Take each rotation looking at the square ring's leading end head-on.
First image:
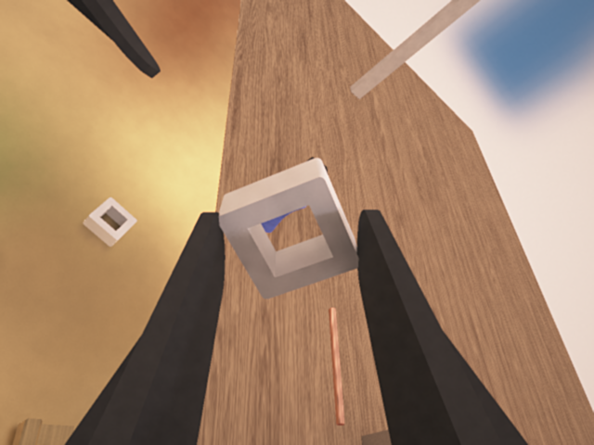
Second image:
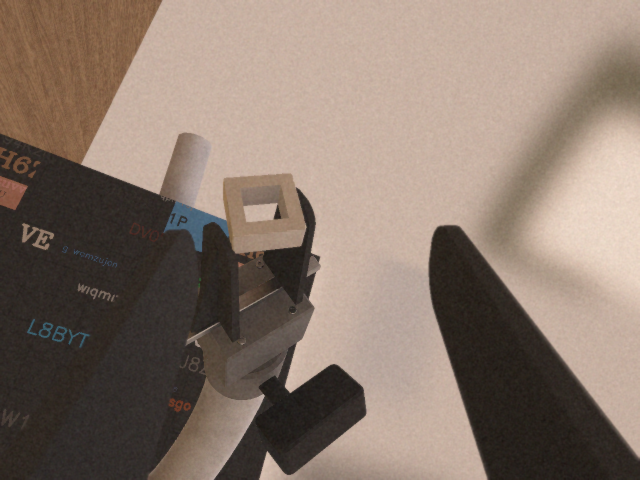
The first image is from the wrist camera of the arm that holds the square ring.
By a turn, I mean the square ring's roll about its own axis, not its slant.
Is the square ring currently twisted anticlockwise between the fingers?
No
